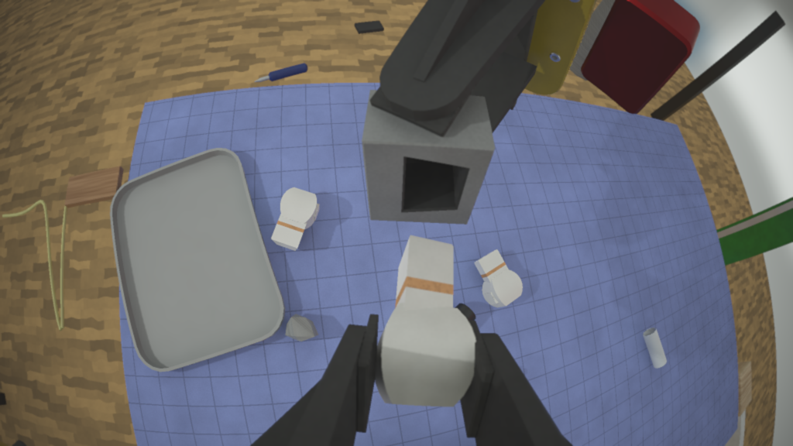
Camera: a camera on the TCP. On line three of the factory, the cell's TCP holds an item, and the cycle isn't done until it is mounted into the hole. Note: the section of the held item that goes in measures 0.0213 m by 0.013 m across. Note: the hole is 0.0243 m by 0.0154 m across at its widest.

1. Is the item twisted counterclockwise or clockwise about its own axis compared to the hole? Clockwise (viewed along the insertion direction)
Clockwise
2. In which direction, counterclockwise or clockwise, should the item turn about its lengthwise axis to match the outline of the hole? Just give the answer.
Counterclockwise
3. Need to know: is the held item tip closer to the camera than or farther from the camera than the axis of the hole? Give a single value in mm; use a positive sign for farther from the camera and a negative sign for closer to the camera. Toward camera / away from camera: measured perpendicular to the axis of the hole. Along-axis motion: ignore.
17
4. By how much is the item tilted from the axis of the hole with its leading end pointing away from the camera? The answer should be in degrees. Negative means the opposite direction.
1
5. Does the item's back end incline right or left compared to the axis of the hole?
Left
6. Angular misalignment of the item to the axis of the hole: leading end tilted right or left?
Right
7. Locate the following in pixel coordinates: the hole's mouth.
(433, 189)
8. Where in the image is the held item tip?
(425, 253)
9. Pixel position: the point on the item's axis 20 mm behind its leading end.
(421, 318)
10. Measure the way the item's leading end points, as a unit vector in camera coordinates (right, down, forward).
[0.08, -0.86, 0.51]
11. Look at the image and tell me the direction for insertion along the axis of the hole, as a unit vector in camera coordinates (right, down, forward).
[0.05, -0.87, 0.50]
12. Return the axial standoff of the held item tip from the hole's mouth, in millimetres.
11
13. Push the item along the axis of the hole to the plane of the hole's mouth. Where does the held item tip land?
(425, 221)
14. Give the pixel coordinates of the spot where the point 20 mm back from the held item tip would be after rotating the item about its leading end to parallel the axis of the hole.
(424, 318)
